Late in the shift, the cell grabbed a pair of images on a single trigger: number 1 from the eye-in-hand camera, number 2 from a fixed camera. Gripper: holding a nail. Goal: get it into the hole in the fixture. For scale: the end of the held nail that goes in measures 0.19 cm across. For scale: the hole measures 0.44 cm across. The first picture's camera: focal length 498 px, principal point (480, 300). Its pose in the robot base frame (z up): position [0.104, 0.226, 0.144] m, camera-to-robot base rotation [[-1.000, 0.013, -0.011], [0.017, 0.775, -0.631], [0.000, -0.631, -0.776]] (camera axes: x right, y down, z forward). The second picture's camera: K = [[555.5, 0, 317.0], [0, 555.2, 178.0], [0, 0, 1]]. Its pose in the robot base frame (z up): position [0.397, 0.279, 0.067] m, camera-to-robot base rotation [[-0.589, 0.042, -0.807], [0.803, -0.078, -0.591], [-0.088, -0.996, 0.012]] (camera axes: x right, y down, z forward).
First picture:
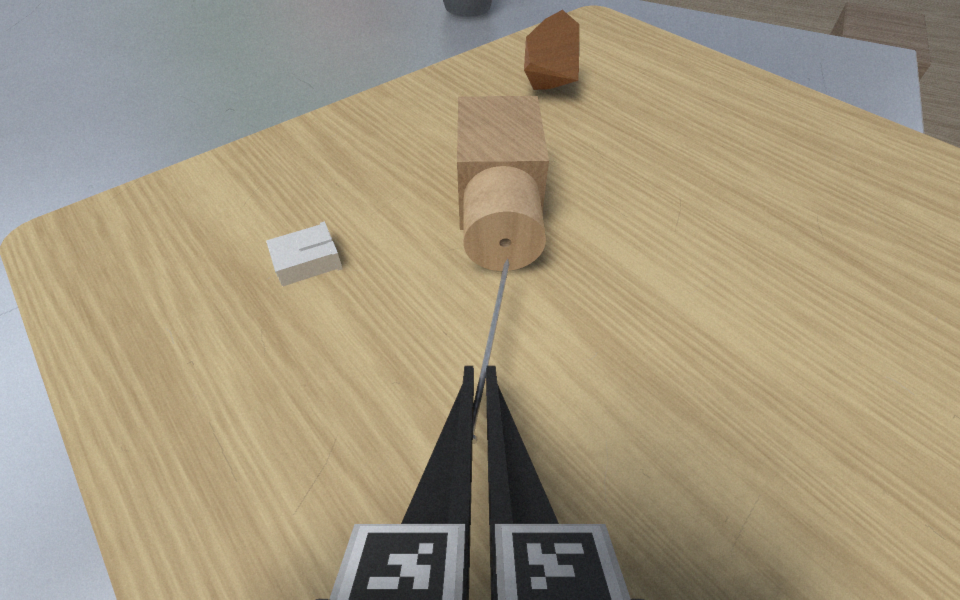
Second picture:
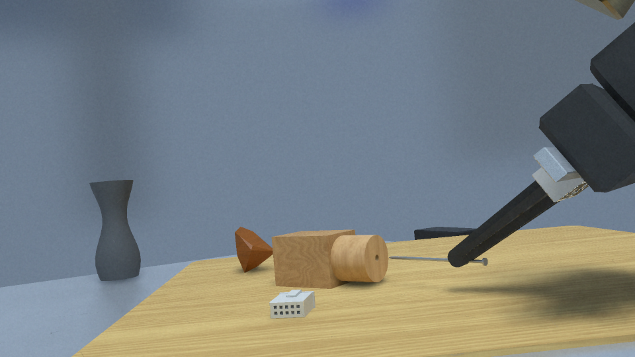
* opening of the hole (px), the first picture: (505, 242)
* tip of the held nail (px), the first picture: (507, 258)
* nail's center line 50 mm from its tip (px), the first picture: (481, 381)
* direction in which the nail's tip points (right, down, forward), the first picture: [0.19, -0.76, 0.62]
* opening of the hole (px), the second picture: (377, 258)
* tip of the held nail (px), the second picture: (388, 257)
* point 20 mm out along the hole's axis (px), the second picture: (405, 258)
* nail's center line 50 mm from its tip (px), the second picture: (456, 260)
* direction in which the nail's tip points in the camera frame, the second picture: [-0.67, 0.07, 0.74]
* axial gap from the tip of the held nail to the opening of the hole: 8.3 mm
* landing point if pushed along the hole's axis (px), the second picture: (377, 257)
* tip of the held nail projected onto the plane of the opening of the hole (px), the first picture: (506, 242)
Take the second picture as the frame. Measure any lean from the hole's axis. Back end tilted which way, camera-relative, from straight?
Toward the camera.
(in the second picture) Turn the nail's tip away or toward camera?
toward
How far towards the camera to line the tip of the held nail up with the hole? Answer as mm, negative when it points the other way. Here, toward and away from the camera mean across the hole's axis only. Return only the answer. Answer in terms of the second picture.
0.4
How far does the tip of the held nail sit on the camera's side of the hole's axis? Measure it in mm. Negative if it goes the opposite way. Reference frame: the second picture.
-0.4
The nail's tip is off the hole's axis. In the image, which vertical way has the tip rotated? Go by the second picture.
Up
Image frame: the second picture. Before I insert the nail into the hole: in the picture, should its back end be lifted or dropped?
Lifted
